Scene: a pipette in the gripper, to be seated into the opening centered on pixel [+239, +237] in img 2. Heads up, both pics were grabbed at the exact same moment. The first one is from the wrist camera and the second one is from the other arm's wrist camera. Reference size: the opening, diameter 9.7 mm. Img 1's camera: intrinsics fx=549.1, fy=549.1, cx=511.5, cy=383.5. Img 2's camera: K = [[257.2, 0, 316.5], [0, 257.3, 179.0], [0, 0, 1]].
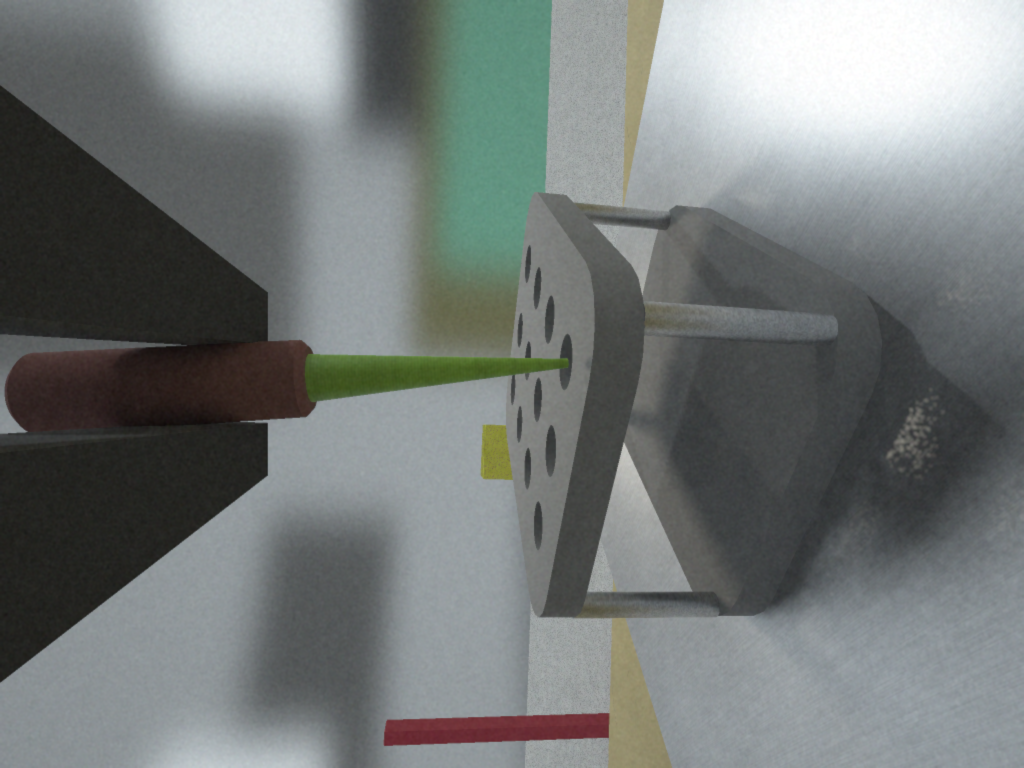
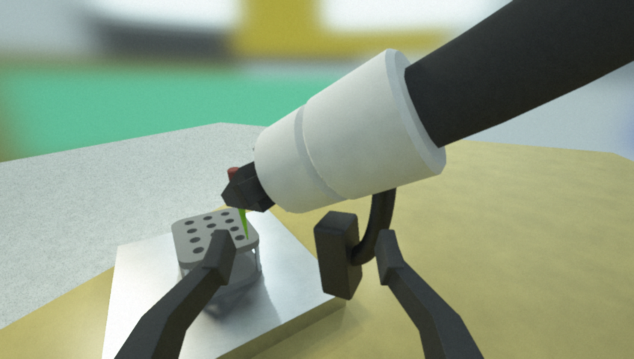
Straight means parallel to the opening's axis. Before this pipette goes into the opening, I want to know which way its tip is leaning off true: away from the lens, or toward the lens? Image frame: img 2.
Away from the lens

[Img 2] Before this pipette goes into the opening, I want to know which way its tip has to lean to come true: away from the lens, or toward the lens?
Toward the lens

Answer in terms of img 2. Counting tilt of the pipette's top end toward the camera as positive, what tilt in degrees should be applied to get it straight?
-4.6°

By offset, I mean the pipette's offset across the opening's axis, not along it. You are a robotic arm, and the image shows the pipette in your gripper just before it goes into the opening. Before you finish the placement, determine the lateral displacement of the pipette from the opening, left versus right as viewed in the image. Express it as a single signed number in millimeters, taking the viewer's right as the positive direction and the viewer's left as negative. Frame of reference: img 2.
+7.0 mm

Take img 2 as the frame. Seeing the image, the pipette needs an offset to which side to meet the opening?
The left

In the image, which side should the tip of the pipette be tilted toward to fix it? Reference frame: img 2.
Left

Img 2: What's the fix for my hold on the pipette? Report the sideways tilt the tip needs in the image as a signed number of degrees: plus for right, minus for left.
-4.2°

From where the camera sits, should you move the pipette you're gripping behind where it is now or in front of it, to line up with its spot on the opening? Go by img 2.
Behind

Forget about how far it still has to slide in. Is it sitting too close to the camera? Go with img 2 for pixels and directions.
Yes

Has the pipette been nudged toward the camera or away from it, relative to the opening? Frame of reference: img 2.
Toward it
